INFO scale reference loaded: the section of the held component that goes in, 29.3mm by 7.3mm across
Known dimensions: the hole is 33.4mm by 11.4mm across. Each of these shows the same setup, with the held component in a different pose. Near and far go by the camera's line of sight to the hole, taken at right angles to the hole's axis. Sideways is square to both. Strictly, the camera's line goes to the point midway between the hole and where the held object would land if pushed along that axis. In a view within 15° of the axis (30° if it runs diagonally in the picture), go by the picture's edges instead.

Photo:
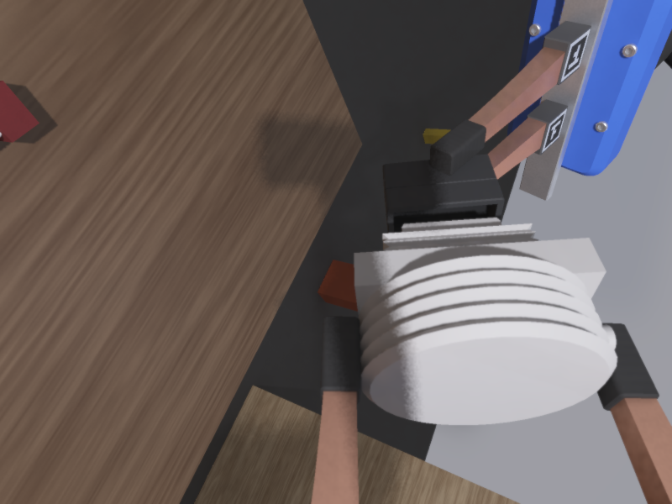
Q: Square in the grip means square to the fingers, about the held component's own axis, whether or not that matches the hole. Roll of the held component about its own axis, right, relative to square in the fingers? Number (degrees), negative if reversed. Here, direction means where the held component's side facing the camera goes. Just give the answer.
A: -8
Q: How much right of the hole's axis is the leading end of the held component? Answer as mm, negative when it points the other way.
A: 1.0
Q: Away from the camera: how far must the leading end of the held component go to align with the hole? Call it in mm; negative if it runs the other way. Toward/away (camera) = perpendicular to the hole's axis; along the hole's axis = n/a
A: 5.5
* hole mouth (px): [443, 220]
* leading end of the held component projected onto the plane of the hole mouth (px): [444, 208]

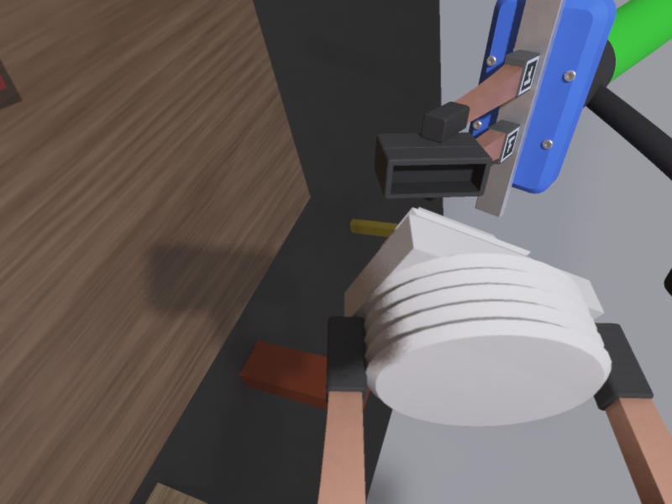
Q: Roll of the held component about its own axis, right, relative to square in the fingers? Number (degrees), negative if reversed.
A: 23
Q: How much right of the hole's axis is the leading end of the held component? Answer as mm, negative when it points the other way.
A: -4.1
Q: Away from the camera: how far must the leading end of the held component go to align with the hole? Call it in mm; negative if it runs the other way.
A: -0.7
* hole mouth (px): [437, 179]
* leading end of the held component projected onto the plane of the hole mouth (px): [428, 186]

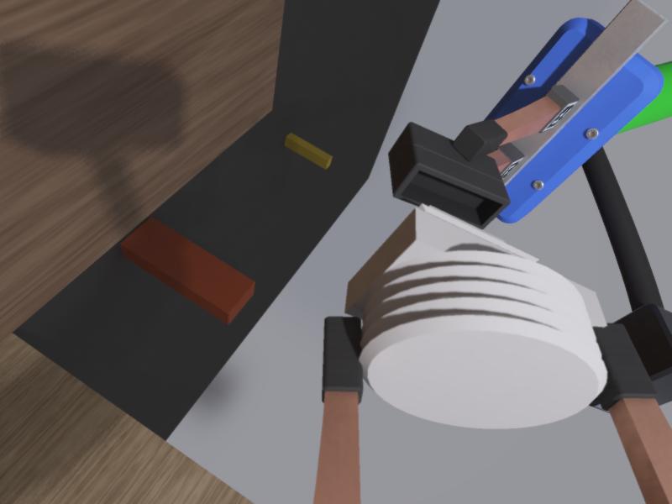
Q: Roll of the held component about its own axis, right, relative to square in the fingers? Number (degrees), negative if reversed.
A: 25
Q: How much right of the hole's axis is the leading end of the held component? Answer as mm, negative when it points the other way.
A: 0.3
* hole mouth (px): [452, 199]
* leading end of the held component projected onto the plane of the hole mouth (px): [453, 199]

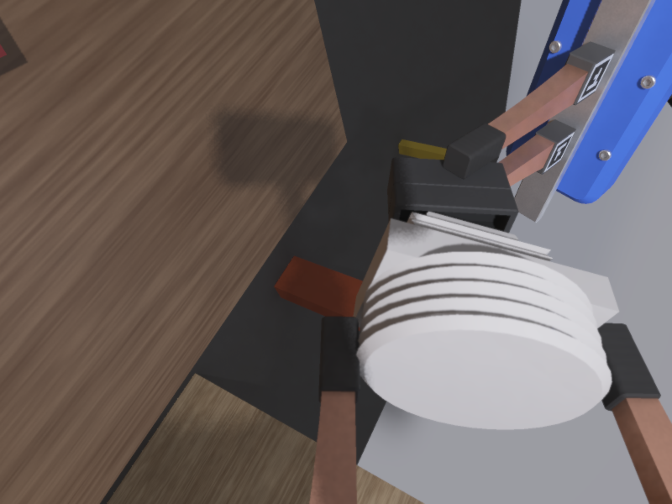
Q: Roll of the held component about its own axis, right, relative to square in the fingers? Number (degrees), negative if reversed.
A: 11
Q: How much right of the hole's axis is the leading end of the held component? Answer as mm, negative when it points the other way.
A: 4.3
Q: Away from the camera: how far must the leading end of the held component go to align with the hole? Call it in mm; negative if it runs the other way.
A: -1.8
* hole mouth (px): [451, 225]
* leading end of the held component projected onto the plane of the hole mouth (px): [466, 226]

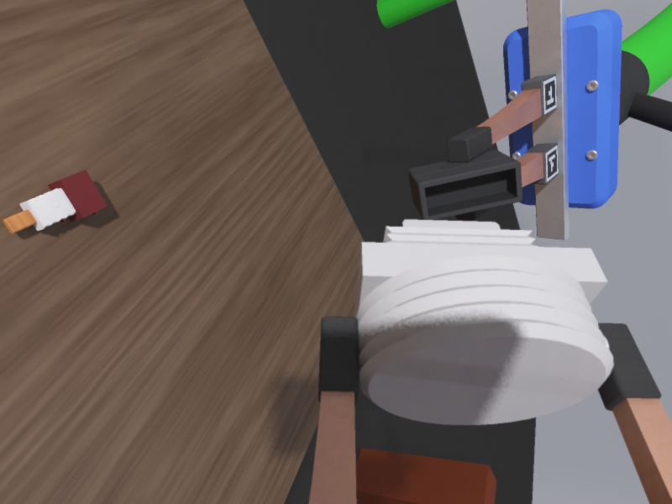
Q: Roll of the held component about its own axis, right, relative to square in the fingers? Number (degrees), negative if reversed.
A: 0
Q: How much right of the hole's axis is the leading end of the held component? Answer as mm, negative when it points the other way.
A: -15.7
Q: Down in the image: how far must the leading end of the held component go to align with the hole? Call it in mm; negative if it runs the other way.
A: -3.2
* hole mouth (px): [471, 192]
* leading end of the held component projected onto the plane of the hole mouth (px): [428, 201]

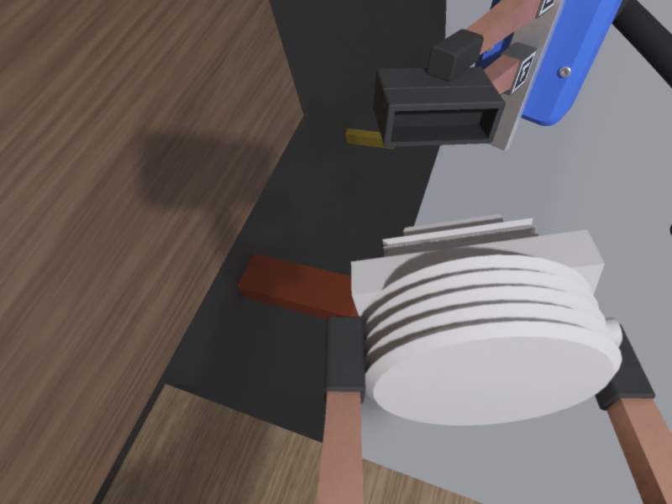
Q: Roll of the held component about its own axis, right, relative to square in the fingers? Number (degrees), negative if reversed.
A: -14
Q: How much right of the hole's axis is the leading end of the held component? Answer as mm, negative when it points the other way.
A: -9.8
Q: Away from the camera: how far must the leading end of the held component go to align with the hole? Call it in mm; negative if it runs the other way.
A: -15.7
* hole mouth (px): [443, 125]
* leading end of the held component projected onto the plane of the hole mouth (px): [429, 171]

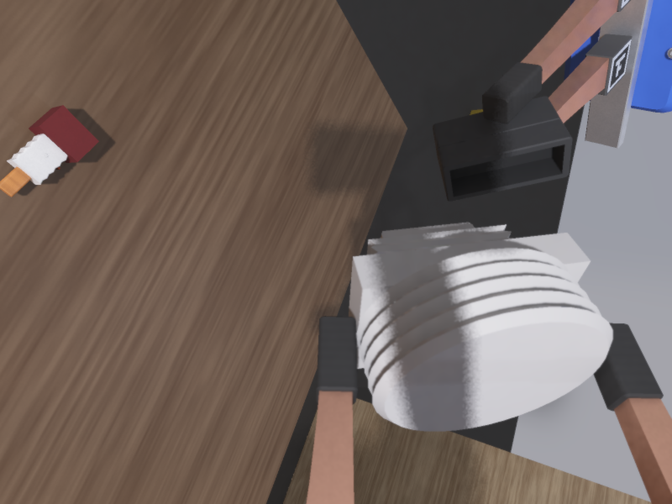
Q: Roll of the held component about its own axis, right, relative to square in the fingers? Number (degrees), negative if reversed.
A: 0
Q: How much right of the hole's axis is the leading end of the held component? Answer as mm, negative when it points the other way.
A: -28.5
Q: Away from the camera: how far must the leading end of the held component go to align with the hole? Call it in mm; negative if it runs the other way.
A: -3.1
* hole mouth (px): [506, 172]
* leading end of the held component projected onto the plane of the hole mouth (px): [419, 204]

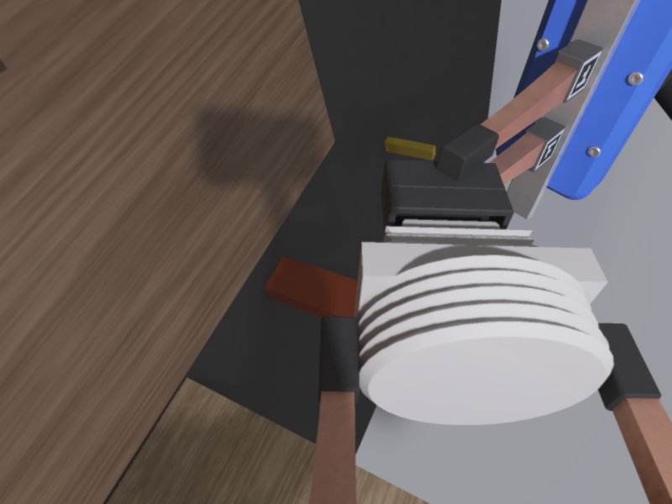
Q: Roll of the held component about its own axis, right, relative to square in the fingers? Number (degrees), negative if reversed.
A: 0
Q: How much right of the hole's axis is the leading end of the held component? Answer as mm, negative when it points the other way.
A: 0.0
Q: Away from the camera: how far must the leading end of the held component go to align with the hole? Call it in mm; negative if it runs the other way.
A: 0.0
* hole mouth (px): [447, 227]
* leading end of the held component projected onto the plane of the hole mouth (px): [447, 227]
